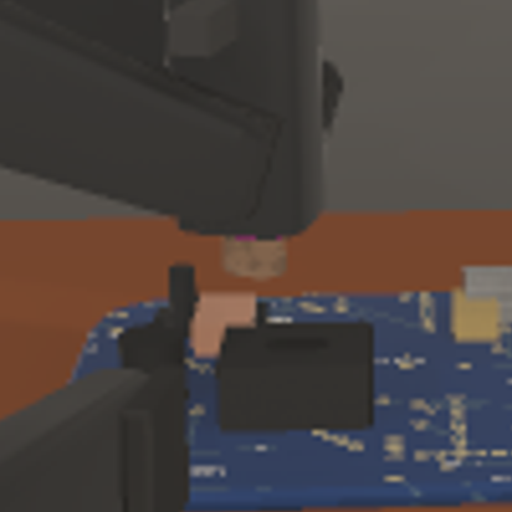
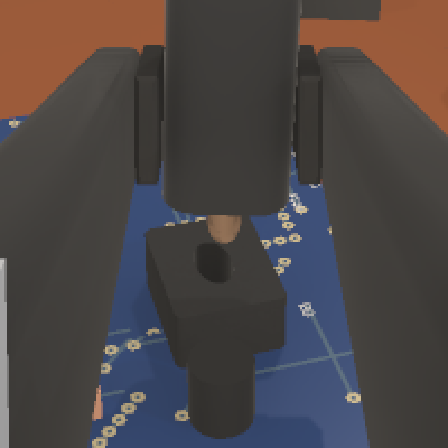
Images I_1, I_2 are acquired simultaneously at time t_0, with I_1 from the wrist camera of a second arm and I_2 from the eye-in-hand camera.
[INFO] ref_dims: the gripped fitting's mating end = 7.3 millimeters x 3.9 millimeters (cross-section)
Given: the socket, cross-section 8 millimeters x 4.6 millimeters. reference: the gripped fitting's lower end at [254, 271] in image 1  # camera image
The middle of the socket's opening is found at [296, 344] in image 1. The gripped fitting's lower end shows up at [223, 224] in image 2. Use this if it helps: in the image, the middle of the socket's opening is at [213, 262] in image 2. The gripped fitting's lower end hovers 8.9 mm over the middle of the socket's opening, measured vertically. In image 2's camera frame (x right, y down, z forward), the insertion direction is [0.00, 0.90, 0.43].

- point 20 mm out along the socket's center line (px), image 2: [212, 126]
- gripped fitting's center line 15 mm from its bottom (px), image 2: [228, 116]
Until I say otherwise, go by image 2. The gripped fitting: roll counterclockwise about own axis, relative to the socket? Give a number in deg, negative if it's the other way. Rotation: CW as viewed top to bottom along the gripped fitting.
-16
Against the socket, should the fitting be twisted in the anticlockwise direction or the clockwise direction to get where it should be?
anticlockwise
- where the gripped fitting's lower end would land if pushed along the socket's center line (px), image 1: [258, 345]
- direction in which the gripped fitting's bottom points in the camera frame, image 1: [0.00, 0.94, 0.33]
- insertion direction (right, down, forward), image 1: [0.01, 0.96, 0.29]
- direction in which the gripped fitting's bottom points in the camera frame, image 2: [-0.03, 0.91, 0.42]
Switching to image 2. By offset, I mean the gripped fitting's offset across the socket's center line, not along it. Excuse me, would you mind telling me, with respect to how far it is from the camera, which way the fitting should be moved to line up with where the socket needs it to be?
Farther from the camera
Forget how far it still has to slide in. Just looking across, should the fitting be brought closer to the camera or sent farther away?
farther away
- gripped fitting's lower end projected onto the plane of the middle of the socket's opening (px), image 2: [223, 284]
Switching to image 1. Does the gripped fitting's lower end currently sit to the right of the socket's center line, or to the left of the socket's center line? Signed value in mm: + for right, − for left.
-4
